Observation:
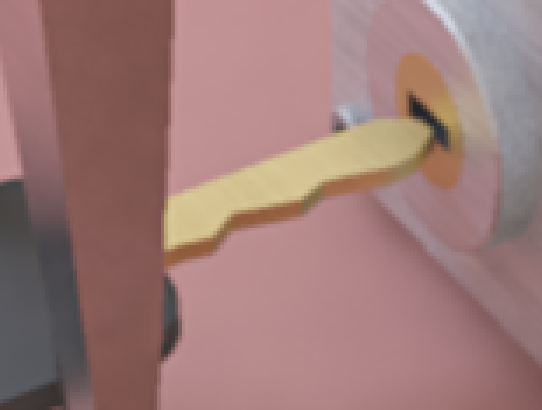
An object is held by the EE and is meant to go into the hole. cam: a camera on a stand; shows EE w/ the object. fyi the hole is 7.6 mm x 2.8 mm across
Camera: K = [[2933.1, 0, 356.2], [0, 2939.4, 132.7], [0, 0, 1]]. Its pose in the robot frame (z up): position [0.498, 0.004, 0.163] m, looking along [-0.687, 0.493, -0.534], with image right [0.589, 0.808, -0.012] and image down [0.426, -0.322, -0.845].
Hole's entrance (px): (428, 121)
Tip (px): (426, 135)
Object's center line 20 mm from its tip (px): (233, 210)
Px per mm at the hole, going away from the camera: 4.6

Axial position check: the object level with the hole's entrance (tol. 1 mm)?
Yes
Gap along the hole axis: 0 mm
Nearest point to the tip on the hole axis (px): (426, 121)
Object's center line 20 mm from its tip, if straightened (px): (226, 194)
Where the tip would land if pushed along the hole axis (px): (429, 134)

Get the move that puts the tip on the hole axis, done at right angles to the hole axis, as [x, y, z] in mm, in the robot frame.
[-0.1, 0.0, 1.4]

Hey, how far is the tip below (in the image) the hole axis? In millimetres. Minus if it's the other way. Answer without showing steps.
1

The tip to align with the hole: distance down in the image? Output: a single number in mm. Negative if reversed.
-1

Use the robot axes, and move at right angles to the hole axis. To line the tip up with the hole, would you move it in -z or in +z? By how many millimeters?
1 mm +z

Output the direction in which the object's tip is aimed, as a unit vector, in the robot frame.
[0.08, 1.00, 0.05]

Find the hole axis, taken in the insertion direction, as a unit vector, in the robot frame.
[0.14, 0.99, 0.00]

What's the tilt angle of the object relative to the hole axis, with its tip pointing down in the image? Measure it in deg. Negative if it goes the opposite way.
-4

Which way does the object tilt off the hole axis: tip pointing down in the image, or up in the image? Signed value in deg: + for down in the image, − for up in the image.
-4

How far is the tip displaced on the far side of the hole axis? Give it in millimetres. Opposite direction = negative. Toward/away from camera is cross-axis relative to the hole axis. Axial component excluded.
1
